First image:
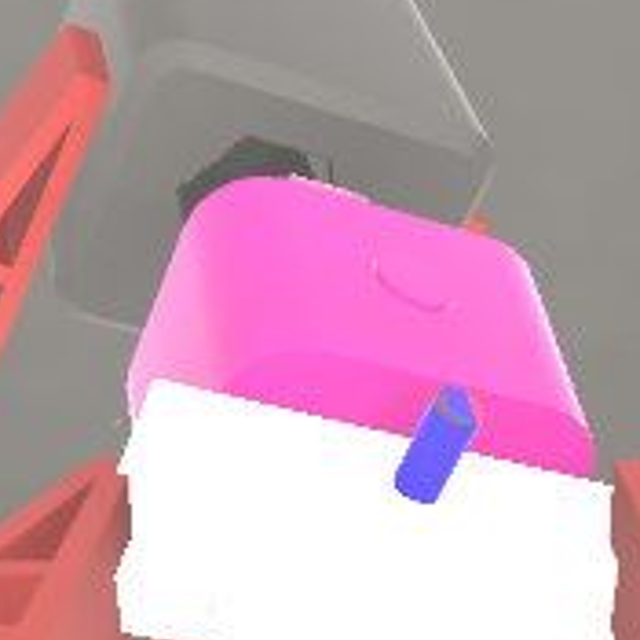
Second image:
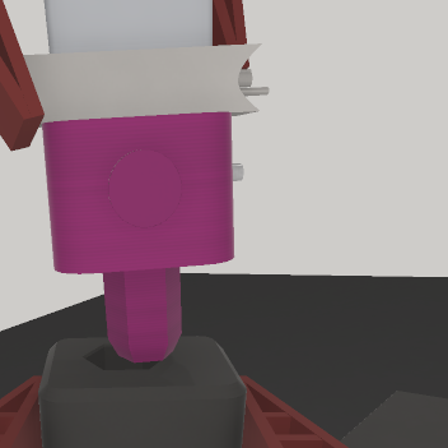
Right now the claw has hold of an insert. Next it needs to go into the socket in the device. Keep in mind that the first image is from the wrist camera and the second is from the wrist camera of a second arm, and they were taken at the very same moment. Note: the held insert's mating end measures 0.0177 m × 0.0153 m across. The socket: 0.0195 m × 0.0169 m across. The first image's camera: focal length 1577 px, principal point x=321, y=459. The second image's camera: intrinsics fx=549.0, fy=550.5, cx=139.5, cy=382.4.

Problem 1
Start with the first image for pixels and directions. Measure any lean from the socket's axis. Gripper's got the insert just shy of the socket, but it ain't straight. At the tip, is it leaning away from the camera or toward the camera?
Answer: Away

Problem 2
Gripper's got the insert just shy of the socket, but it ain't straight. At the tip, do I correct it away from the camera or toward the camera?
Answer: Toward

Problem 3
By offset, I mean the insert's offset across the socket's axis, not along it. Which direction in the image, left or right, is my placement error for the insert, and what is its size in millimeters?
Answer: Right, 4.1 mm

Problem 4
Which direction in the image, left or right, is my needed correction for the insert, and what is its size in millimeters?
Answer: Left, 4.1 mm

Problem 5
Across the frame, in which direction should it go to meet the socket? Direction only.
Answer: left

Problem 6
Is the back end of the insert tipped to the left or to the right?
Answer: left

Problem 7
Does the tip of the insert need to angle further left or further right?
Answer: Further left

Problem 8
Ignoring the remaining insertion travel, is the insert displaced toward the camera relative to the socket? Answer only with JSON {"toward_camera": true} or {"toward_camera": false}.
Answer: {"toward_camera": false}

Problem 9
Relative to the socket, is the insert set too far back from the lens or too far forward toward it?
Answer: Too far back from the lens, 3.0 mm.

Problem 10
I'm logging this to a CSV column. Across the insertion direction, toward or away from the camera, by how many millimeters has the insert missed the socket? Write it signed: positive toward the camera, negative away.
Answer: -3.0
